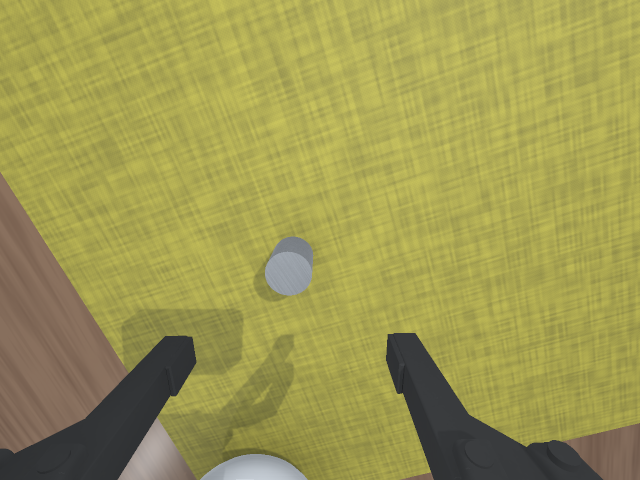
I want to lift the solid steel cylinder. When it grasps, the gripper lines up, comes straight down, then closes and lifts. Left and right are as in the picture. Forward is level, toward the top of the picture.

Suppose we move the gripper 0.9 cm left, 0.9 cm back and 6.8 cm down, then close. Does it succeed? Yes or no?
No

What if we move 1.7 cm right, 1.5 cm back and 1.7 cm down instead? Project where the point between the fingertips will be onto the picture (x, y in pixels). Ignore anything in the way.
(337, 352)

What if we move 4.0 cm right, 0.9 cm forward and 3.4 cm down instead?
(391, 279)

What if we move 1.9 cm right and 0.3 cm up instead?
(349, 353)
